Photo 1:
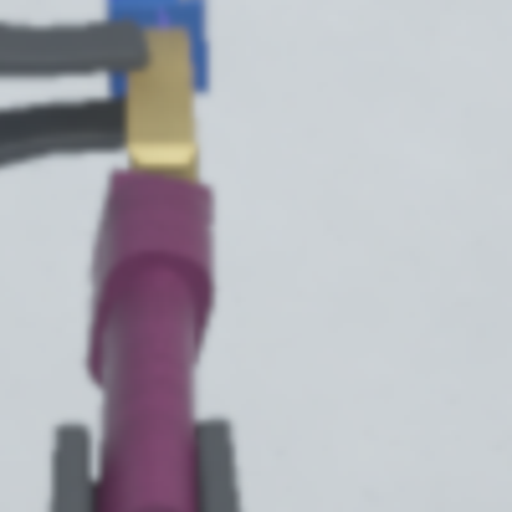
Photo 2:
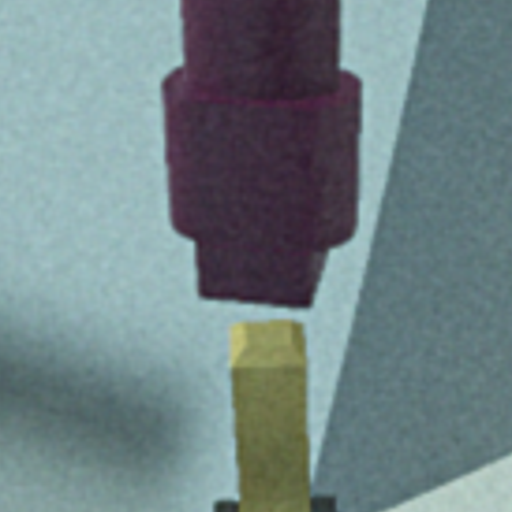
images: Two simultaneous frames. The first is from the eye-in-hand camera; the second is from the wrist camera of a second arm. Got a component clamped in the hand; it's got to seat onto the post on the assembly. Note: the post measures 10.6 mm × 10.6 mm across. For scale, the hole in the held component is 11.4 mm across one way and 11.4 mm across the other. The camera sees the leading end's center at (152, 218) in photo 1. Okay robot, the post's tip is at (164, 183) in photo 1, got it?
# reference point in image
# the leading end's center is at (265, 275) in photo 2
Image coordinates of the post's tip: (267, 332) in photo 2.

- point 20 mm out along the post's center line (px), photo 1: (167, 253)
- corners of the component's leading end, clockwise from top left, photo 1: (110, 164), (215, 183), (191, 270), (91, 252)
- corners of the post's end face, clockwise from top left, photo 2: (243, 321), (290, 319), (292, 345), (244, 347)
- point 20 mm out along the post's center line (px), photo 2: (262, 204)
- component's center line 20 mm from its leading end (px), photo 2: (262, 138)
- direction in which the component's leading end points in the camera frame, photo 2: [0.03, 0.86, 0.50]
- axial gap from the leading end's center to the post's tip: 10.5 mm
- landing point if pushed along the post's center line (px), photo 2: (267, 340)
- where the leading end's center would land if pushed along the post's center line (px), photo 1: (151, 183)
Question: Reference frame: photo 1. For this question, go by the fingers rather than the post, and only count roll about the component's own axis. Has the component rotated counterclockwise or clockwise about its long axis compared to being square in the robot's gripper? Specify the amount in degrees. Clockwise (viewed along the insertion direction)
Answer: 13.3 degrees clockwise
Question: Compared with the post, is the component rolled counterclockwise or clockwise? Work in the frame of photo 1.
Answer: clockwise
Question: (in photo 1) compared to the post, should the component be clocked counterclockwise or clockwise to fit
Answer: counterclockwise
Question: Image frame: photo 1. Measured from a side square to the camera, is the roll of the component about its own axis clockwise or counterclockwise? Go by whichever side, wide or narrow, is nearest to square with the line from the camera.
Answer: clockwise
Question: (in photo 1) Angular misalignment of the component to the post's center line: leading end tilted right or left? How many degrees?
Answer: 1.5 degrees right
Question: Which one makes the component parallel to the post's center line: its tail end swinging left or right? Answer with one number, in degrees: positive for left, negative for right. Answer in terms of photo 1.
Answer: -1.5
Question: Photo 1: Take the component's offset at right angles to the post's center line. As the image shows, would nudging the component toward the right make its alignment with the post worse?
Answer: No
